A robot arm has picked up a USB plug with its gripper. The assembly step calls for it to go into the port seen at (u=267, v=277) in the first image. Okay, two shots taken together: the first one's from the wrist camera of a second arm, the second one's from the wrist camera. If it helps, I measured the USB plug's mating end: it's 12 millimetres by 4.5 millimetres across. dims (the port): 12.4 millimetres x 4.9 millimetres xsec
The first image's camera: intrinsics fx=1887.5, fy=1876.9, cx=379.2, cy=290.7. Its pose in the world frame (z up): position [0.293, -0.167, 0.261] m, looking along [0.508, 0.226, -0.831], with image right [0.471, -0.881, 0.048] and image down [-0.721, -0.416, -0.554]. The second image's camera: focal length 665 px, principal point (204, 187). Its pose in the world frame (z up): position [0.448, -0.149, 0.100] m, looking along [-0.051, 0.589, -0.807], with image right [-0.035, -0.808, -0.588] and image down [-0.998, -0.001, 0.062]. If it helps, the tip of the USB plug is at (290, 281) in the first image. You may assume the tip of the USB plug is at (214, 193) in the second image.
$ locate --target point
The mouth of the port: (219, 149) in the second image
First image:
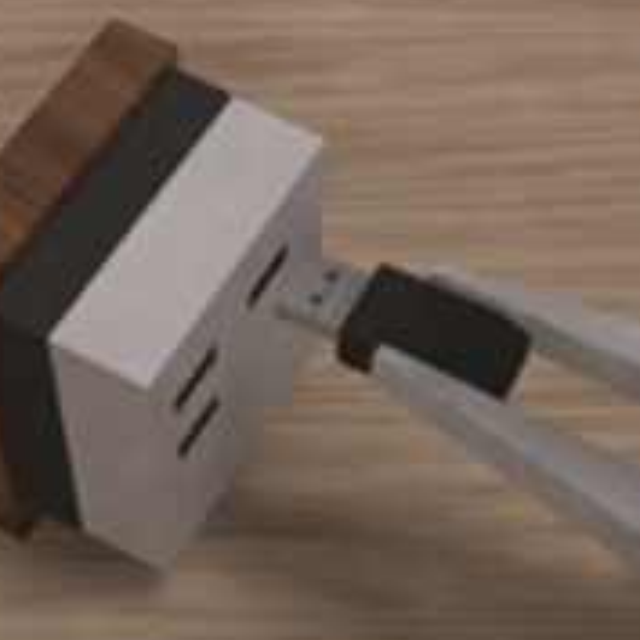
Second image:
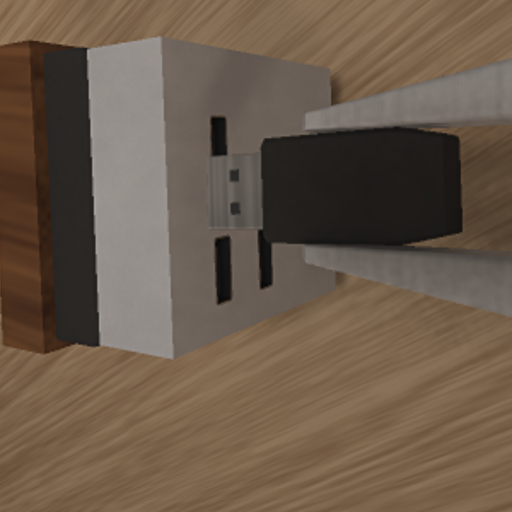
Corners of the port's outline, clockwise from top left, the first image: (285, 242), (285, 259), (248, 311), (248, 295)
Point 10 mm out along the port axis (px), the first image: (318, 301)
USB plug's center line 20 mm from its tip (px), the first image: (403, 330)
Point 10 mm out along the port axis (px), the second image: (264, 147)
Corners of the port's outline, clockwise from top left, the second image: (210, 116), (225, 117), (227, 181), (213, 182)
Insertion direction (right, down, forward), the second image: [-0.81, 0.00, 0.59]
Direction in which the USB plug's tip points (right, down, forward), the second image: [-0.80, 0.03, 0.59]
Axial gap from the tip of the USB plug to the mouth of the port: 8.6 mm
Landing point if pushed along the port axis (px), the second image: (174, 192)
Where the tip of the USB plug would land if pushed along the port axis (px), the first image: (244, 259)

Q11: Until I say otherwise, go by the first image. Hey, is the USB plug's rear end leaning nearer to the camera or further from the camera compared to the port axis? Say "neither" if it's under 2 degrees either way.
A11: neither

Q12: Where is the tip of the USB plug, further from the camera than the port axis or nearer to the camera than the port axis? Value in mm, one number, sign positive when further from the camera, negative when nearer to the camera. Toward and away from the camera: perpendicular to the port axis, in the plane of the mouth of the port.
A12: -16.1

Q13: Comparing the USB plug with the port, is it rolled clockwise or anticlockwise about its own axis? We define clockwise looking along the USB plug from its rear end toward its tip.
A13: Clockwise

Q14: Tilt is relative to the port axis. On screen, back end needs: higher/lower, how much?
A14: Lower, 2°

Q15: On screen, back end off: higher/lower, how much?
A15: Higher, 2°

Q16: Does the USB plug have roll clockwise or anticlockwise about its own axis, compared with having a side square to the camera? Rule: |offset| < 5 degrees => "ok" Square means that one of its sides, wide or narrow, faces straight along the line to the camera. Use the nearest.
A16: Clockwise
